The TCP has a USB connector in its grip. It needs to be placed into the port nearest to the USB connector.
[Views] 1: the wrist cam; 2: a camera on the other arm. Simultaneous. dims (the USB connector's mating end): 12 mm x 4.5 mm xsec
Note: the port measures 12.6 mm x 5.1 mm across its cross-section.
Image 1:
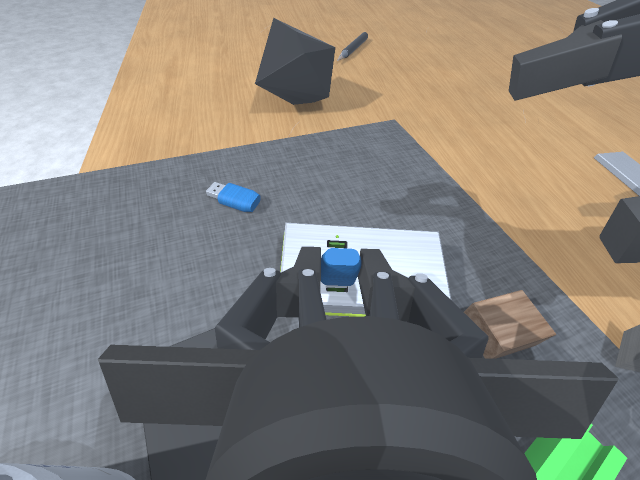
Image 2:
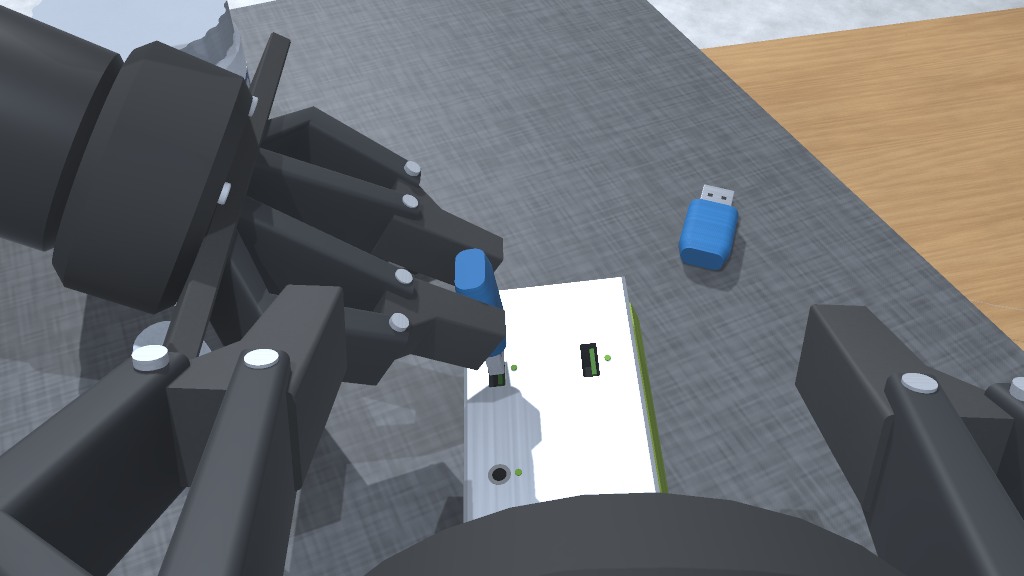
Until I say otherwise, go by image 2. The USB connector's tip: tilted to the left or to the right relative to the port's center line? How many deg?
2.1° right

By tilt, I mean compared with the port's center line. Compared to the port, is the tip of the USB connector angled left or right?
Right.

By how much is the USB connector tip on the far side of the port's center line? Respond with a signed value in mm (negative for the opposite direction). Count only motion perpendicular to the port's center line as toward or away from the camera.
0.9

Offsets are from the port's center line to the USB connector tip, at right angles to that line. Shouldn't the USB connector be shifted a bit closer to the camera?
Yes

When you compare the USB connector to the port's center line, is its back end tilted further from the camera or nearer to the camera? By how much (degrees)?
3.0° further

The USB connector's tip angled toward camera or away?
toward
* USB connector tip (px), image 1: x=336, y=284
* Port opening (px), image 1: x=337, y=287
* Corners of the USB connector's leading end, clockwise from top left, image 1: x=325, y=279, x=346, y=280, x=346, y=288, x=325, y=287
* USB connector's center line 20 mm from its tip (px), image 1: x=338, y=271
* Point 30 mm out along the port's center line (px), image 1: x=344, y=266
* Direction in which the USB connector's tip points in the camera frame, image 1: [-0.02, 0.43, 0.90]
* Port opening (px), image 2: x=496, y=369
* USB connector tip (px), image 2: x=496, y=359
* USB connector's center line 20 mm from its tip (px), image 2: x=483, y=315
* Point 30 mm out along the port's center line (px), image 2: x=481, y=306
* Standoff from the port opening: 3.8 mm
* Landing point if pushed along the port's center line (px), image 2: x=498, y=366
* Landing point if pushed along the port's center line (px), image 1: x=335, y=286
